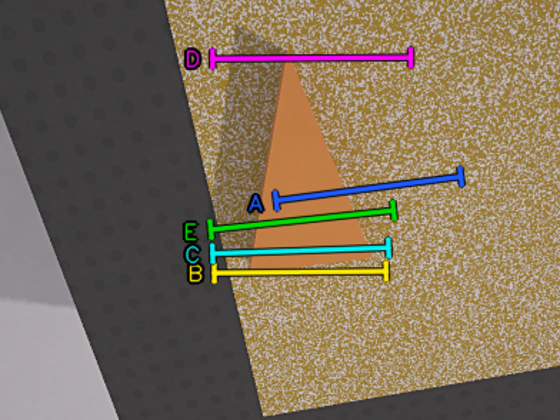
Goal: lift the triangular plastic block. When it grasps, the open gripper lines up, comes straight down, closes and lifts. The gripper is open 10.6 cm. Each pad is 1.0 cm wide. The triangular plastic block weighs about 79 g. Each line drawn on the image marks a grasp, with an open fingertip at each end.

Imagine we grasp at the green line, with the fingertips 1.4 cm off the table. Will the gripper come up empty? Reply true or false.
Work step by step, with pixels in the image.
Open fingertips: (210, 229) and (393, 210)
Way in: clear.
The fingers overlap it by 0.7 cm from their tips.
Width at the pads: 5.8 cm
Once gripped, the pads press on it about 15° from head-on.
Weight: about 79 g
Center of mass: (301, 195), 1.4 cm horizontally from the middle of where it's gripped
The pads can hold that.
Answer: false
